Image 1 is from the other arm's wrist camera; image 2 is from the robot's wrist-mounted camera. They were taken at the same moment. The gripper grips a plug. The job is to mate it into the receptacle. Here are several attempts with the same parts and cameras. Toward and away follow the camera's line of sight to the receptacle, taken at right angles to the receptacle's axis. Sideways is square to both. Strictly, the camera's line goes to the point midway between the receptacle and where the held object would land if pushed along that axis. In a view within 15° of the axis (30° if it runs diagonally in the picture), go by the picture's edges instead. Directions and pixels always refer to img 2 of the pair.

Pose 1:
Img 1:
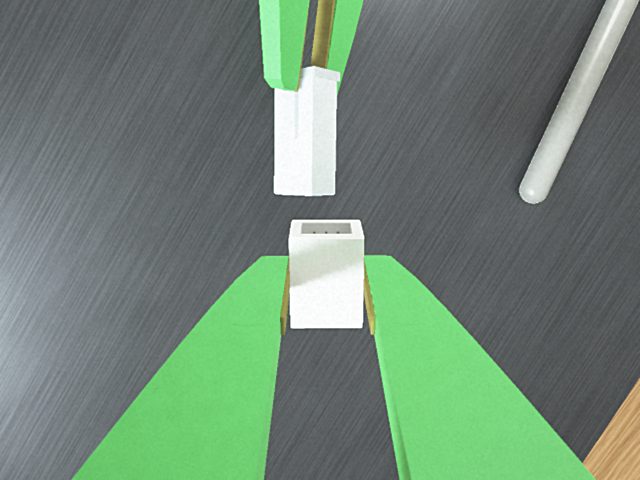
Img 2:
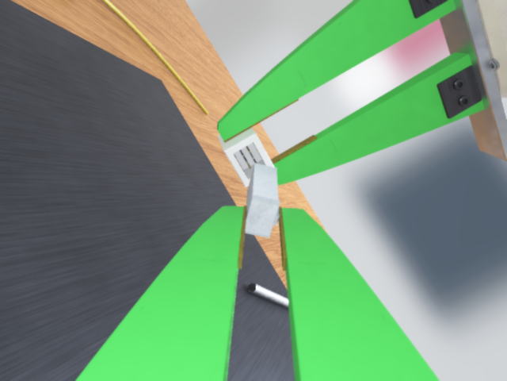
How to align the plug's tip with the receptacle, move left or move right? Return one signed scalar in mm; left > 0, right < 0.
0
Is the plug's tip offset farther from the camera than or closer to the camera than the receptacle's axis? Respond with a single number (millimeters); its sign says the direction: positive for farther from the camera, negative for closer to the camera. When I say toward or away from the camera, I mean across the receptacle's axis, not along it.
5
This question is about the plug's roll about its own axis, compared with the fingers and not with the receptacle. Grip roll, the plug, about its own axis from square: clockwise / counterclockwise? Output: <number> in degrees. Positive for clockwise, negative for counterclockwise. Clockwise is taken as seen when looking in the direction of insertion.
12
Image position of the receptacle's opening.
(250, 161)
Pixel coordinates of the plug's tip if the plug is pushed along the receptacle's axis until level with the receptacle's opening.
(257, 171)
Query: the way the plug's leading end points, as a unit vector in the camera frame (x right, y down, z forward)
[0.02, -0.45, 0.89]

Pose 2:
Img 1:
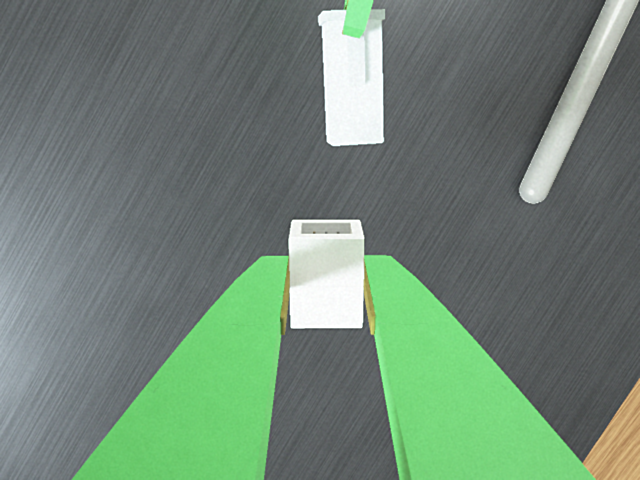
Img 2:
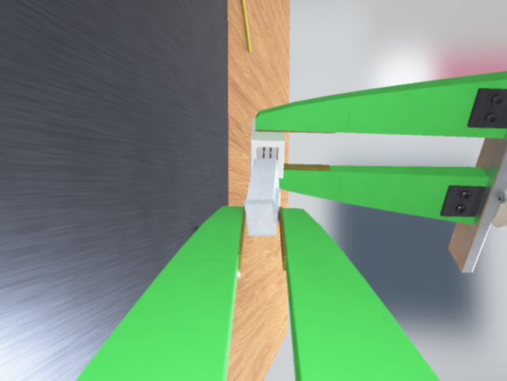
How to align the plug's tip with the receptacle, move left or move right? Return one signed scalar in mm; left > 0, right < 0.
0
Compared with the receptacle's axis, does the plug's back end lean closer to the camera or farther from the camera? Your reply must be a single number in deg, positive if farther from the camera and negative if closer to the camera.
2
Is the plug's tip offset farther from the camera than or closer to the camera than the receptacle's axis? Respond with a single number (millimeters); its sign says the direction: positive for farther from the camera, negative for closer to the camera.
-7
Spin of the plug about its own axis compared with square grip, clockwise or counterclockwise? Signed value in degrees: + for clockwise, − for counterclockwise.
-7
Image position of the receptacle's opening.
(267, 160)
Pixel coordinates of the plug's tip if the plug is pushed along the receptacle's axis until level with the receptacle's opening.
(266, 146)
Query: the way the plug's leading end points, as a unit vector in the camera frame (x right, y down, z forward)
[0.09, -0.57, 0.82]

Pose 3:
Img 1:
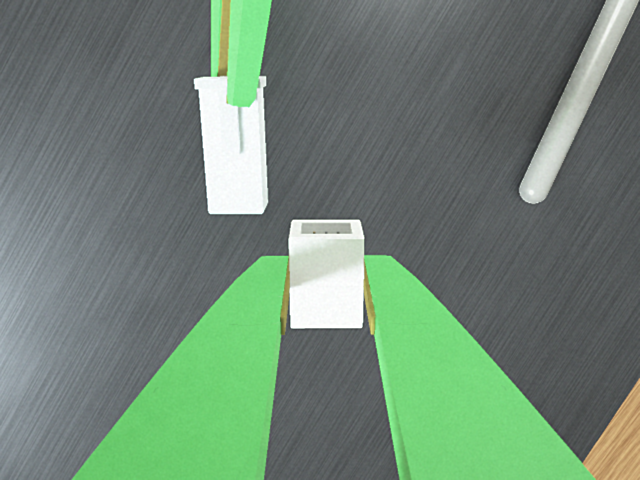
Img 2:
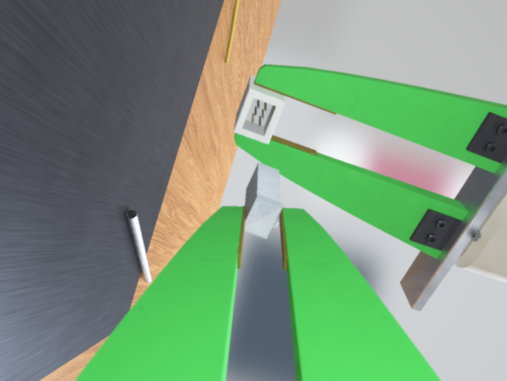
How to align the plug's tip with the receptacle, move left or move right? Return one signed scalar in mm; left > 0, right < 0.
2
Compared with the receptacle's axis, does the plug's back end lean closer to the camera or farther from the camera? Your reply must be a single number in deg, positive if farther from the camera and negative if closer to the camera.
0
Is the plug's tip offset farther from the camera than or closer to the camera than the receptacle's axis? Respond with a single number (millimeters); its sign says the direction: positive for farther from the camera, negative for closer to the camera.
22
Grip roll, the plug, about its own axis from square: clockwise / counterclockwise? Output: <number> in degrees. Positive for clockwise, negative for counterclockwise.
21
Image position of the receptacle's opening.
(258, 117)
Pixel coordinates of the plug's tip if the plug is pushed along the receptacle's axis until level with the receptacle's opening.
(262, 170)
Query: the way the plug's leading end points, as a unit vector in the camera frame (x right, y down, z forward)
[0.02, -0.45, 0.89]

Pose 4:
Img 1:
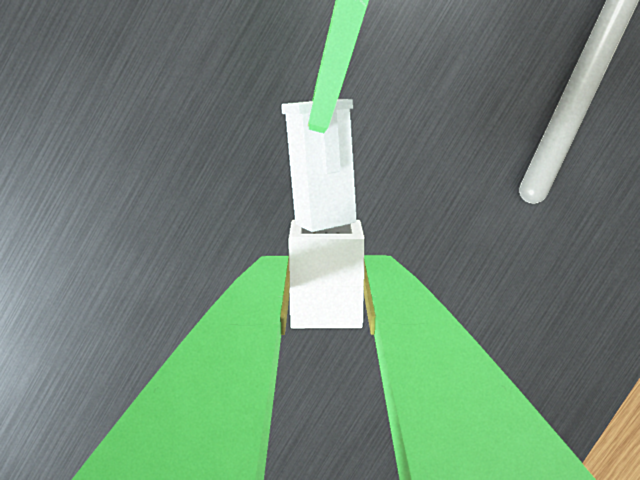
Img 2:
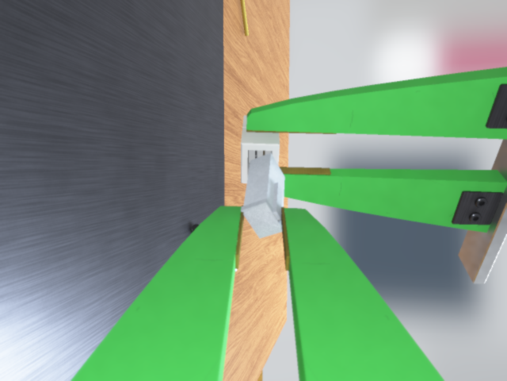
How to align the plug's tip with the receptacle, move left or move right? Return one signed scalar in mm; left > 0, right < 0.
3
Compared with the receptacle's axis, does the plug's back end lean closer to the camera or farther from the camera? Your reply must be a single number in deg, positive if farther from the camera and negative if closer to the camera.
4
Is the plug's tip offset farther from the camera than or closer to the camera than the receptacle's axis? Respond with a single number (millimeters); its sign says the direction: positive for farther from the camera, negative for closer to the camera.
0
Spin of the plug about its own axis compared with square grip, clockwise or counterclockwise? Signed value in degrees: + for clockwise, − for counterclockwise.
-28
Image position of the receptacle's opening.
(259, 164)
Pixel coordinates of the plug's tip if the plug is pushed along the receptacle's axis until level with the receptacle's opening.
(267, 165)
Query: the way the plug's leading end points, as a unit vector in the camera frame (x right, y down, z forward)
[0.07, -0.62, 0.78]
